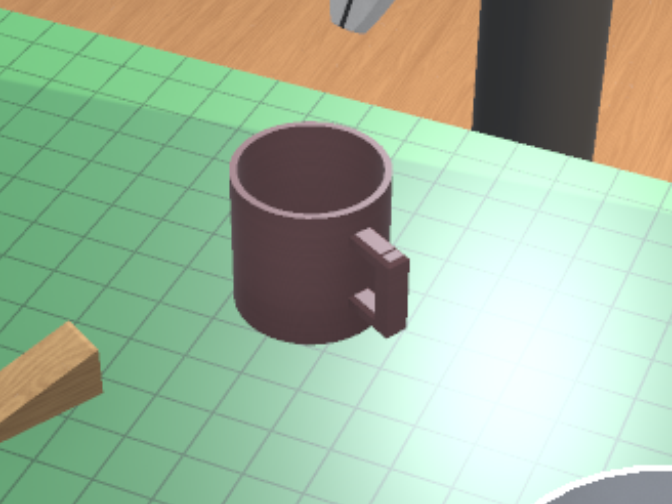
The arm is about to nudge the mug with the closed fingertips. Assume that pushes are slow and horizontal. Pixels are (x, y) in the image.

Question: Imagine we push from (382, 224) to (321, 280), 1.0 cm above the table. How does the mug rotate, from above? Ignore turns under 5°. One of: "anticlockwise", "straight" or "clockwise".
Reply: straight
